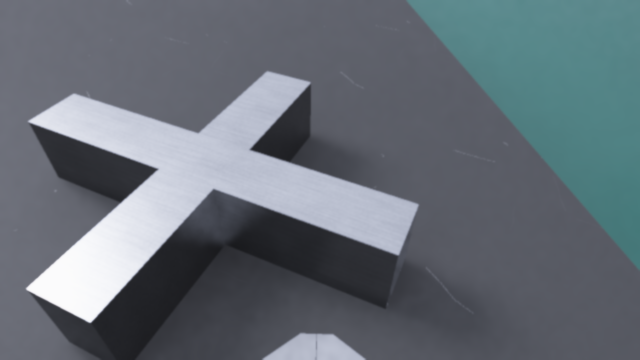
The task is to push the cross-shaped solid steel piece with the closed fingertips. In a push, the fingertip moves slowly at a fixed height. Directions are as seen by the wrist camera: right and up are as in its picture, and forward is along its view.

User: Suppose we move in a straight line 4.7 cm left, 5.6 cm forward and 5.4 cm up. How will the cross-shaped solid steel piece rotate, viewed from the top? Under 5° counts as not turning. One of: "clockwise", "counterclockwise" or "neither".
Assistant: neither

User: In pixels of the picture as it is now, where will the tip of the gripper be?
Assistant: (207, 175)

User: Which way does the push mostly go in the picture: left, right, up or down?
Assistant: up

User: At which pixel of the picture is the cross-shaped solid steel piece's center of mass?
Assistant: (211, 189)
